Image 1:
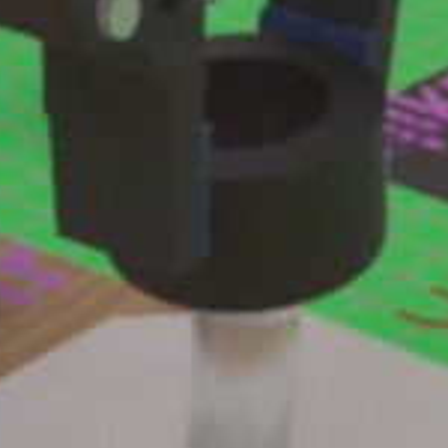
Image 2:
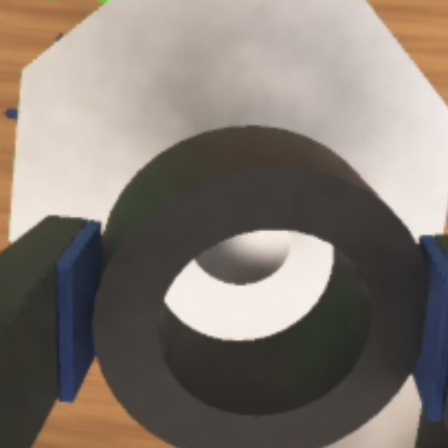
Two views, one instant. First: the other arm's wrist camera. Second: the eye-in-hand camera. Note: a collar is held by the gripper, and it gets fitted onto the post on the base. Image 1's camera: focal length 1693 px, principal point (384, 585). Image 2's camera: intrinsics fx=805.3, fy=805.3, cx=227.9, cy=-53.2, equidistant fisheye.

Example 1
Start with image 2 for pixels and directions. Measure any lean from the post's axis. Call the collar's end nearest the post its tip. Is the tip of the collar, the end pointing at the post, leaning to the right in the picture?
No
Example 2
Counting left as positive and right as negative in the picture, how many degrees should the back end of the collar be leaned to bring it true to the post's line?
10°
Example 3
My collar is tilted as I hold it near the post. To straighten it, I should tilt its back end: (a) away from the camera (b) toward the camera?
b
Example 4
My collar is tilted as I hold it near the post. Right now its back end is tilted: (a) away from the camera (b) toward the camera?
a
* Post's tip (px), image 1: (247, 298)
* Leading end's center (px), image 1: (246, 232)
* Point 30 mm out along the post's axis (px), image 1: (260, 69)
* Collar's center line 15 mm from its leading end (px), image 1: (237, 123)
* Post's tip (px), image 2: (239, 237)
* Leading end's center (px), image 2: (244, 262)
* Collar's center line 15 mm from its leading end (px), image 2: (263, 316)
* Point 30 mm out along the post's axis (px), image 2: (227, 332)
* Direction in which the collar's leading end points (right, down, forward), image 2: [-0.11, -0.01, 0.99]
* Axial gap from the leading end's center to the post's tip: 9 mm
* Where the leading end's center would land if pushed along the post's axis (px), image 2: (247, 238)
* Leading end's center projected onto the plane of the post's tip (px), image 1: (242, 301)
